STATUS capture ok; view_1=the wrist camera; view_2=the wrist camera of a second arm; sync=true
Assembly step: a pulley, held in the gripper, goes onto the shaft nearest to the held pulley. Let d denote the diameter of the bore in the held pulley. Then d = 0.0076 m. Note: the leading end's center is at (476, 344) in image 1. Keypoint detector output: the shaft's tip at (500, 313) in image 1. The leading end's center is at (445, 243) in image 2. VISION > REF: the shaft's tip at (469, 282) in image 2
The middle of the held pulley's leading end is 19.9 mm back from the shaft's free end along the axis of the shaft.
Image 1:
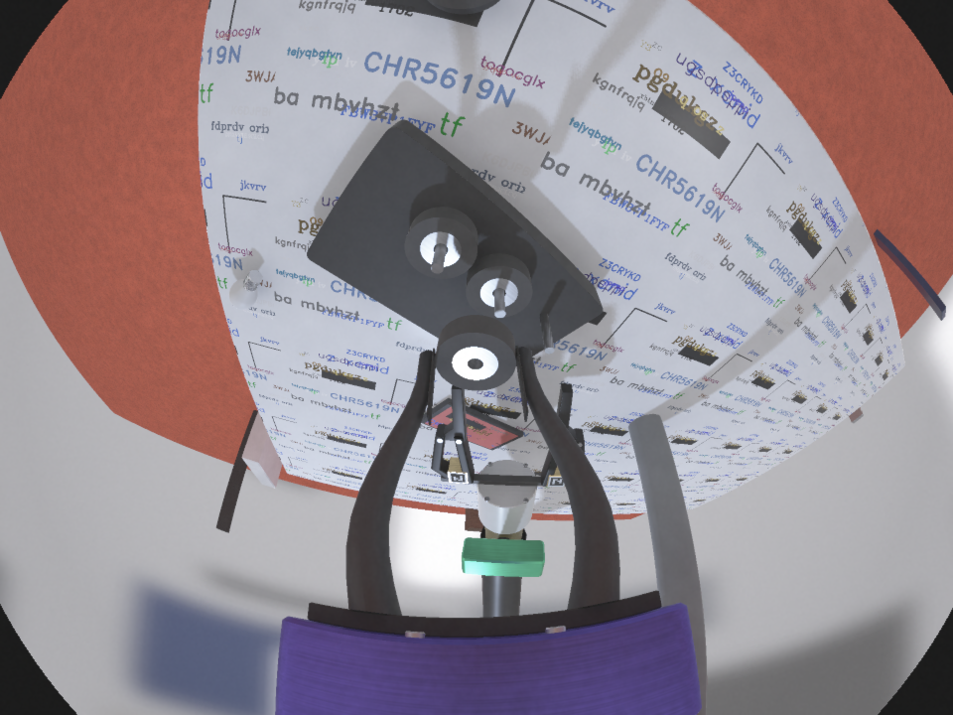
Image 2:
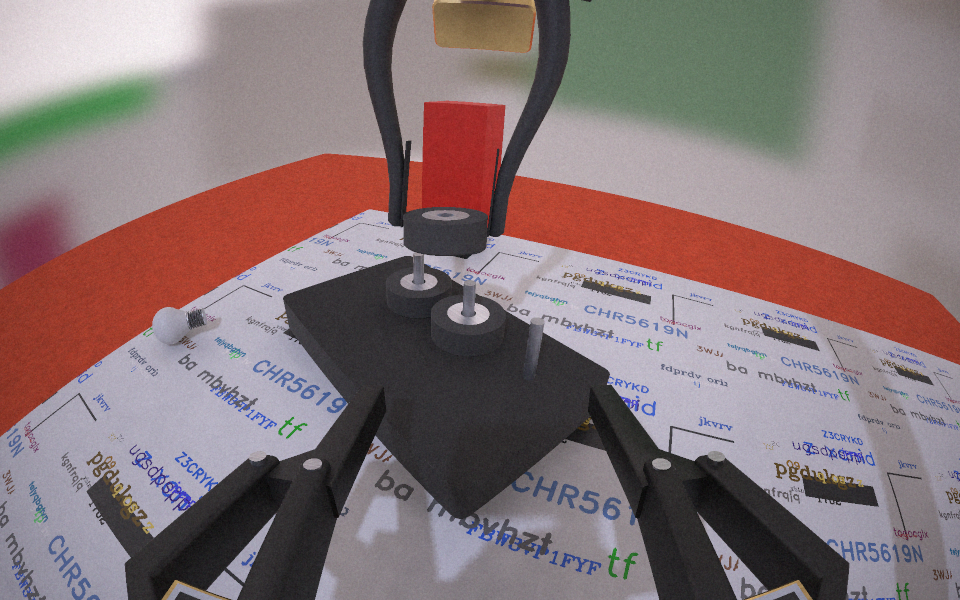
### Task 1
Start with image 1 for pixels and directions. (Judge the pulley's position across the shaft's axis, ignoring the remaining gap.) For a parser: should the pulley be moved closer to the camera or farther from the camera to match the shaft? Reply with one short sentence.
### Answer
It should be moved closer to the camera.
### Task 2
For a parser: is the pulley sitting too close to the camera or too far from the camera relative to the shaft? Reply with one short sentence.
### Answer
It is too far from the camera.
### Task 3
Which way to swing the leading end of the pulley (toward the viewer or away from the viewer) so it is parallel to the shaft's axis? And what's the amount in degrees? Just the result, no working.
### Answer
Toward, 6°
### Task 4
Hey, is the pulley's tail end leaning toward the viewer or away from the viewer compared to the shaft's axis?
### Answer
Toward
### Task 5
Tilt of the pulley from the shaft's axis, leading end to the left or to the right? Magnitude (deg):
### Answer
Right, 1°
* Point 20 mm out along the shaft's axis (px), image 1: (501, 342)
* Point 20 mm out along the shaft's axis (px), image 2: (472, 243)
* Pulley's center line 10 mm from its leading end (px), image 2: (445, 222)
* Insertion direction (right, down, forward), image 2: [-0.07, 0.86, 0.50]
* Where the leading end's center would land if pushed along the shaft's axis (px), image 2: (444, 283)
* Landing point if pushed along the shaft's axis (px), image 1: (477, 316)
